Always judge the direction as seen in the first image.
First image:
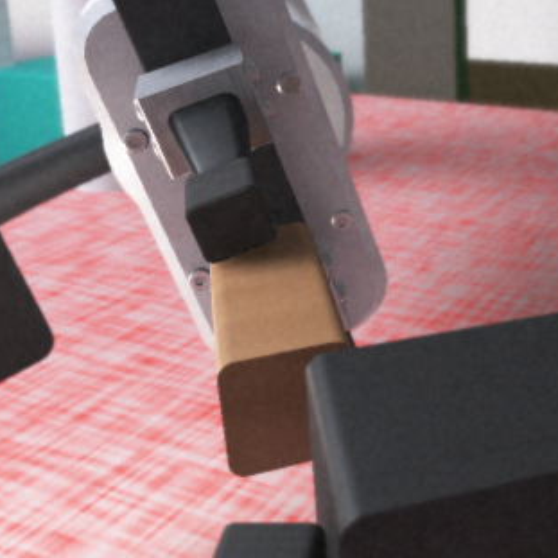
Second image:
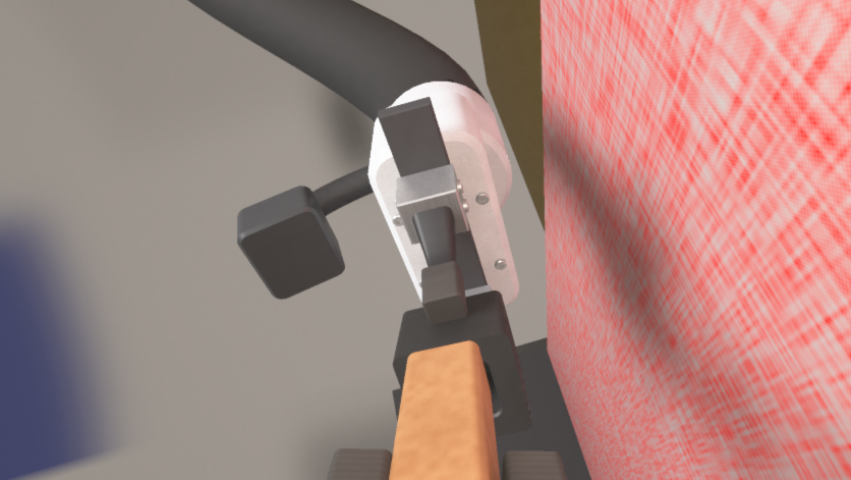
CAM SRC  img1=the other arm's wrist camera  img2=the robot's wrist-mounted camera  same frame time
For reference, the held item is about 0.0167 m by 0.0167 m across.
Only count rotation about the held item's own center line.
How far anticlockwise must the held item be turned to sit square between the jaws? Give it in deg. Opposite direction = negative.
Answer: 15
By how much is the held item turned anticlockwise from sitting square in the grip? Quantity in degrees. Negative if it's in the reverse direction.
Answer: -15
